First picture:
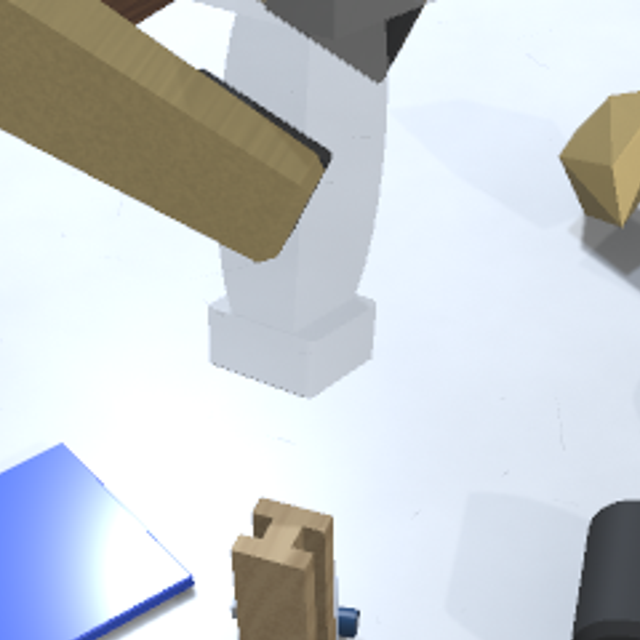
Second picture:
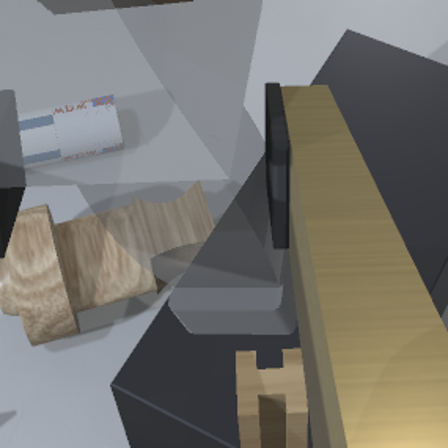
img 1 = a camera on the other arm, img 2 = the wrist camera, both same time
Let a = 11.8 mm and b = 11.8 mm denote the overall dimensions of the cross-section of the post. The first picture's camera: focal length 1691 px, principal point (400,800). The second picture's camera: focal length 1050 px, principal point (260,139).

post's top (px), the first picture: (282,532)
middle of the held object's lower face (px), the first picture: (291,360)
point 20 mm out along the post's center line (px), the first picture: (276,432)
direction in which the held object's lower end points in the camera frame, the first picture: [-0.09, 0.76, 0.64]
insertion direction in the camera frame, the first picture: [-0.02, 0.58, 0.82]
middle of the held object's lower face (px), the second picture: (248,283)
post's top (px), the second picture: (270,381)
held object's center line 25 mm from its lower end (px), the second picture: (191,194)
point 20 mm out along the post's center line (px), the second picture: (268,326)
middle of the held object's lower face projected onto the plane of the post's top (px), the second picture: (254,373)
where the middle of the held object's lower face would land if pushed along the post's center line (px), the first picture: (298,522)

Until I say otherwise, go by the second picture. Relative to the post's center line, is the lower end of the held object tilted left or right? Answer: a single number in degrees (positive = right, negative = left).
15

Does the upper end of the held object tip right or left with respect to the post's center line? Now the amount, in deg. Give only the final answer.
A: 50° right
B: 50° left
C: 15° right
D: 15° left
D

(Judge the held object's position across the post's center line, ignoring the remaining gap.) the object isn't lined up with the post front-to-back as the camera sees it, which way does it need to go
forward, toward the camera

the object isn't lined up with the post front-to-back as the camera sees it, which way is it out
back, away from the camera

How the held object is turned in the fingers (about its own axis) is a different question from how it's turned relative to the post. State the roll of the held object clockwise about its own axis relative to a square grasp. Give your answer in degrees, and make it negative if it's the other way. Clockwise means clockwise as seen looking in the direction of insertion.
11

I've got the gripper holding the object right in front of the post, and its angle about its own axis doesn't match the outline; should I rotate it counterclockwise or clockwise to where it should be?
Rotate it 12° counterclockwise.

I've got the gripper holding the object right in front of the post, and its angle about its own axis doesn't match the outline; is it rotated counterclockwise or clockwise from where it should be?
It's rotated 12° clockwise from where it should be.

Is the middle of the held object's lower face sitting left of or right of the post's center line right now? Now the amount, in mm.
2.8 mm left

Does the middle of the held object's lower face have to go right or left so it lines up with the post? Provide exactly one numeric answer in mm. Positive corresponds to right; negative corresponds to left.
2.8
